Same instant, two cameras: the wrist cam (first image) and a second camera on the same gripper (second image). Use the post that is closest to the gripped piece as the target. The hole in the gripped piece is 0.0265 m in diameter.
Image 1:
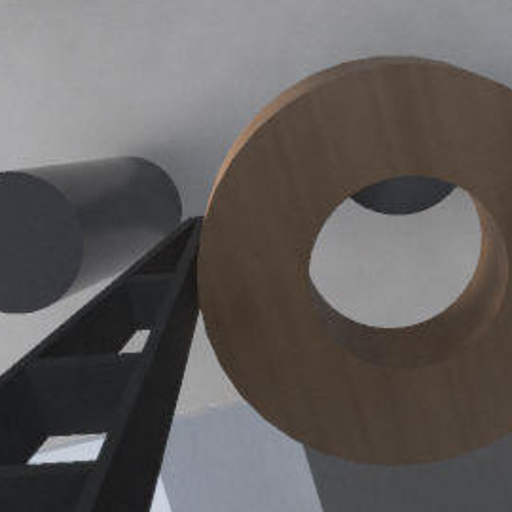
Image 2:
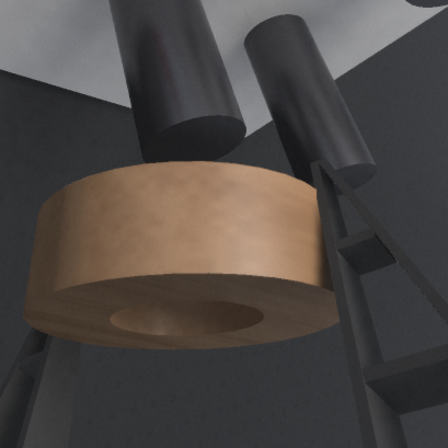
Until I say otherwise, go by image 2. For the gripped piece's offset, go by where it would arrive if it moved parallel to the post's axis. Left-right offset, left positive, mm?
6 mm
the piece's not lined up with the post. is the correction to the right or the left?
to the right
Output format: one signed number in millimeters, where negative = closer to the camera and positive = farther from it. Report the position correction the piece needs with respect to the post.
13
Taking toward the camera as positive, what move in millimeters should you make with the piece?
-13 mm
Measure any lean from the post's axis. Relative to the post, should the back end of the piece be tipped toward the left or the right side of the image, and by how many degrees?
Toward the right side, 13 degrees
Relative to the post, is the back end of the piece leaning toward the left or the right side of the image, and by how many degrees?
Toward the left side, 13 degrees
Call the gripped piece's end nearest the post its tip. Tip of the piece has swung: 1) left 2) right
2
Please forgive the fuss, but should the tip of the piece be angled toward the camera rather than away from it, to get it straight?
Yes
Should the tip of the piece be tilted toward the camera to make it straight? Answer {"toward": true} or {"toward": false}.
{"toward": true}
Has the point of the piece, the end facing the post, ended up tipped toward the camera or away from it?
Away from it
